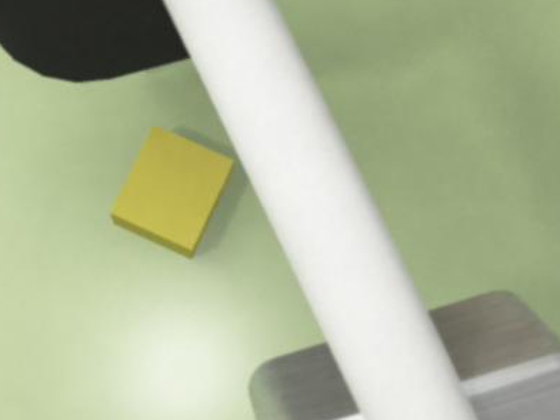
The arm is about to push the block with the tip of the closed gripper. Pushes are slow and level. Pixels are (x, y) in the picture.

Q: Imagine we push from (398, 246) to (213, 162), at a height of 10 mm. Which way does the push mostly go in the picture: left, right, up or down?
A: left

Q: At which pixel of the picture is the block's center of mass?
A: (172, 192)

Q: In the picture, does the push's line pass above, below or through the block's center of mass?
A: Above it

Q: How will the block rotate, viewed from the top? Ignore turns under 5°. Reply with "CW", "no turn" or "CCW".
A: CCW
